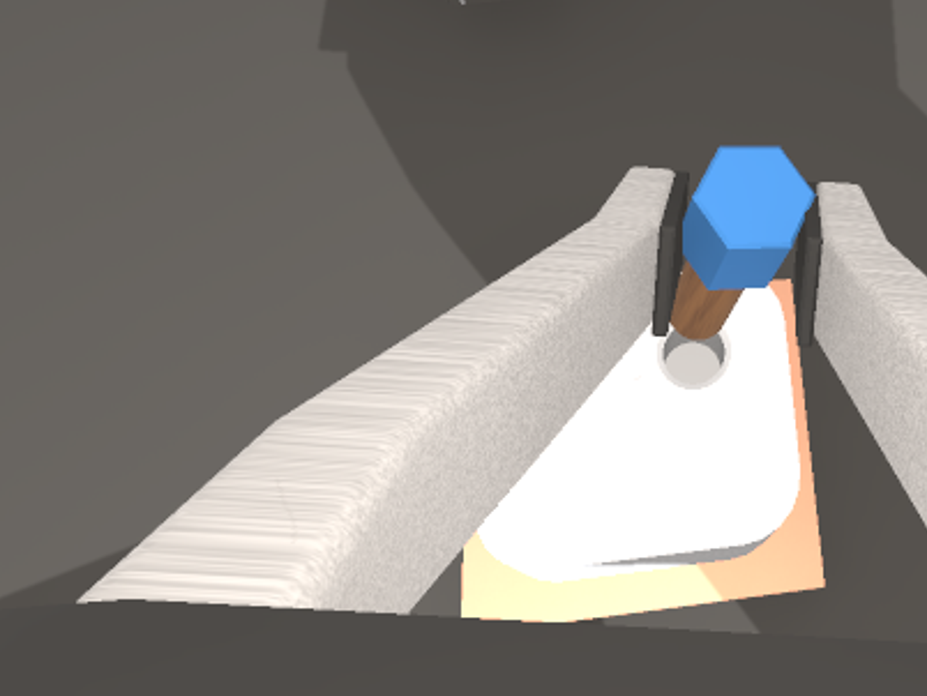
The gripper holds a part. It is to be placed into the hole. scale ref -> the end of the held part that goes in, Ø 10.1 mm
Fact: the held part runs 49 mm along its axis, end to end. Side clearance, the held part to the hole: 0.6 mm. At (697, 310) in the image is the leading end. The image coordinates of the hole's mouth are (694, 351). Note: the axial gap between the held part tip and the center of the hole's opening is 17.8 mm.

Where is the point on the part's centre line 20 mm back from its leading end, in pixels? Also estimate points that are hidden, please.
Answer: (718, 269)

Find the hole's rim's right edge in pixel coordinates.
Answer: (725, 352)

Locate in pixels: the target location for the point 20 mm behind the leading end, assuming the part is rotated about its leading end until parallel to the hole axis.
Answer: (701, 276)

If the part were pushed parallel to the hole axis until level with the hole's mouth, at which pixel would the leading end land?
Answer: (694, 336)

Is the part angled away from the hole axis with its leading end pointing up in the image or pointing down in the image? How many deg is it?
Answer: 3 degrees down

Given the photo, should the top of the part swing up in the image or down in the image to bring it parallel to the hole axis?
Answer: down

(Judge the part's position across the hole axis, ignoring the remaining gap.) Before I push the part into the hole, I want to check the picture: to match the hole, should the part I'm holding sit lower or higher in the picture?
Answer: lower

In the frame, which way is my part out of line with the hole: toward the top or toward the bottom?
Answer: top
